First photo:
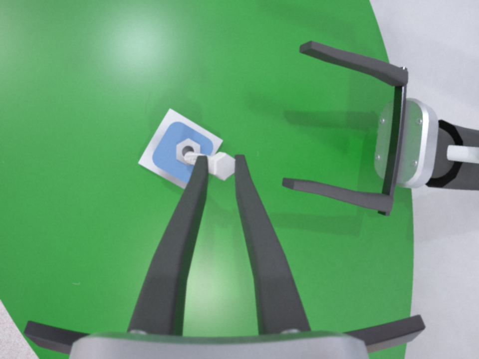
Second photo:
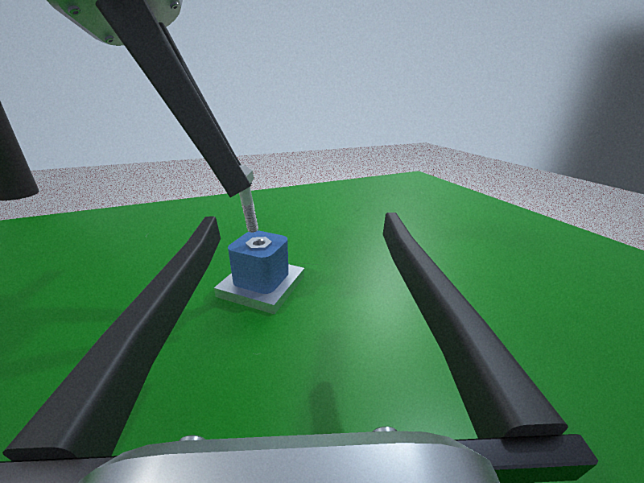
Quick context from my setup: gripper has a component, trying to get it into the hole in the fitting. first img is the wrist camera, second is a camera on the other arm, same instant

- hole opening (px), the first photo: (188, 151)
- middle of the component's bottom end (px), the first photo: (189, 157)
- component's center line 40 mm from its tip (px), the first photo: (217, 164)
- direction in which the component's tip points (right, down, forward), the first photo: [-0.53, -0.17, 0.83]
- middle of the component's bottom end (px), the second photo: (252, 229)
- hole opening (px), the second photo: (258, 242)
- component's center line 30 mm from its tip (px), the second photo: (245, 195)
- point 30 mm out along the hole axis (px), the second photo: (255, 204)
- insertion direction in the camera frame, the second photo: [-0.02, 0.88, 0.47]
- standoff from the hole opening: 11.1 mm
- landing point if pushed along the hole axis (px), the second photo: (254, 242)
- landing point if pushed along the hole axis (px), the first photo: (188, 156)
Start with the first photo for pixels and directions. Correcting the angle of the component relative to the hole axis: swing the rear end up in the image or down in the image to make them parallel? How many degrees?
up, 4°
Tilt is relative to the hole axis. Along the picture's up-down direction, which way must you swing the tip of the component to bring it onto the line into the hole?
Downward
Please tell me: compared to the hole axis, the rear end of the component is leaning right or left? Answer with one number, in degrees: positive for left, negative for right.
-17
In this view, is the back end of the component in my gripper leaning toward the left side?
No
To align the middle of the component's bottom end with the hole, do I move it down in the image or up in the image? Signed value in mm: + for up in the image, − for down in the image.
3.3
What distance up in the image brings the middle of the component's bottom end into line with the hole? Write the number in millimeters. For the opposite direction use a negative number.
3.3
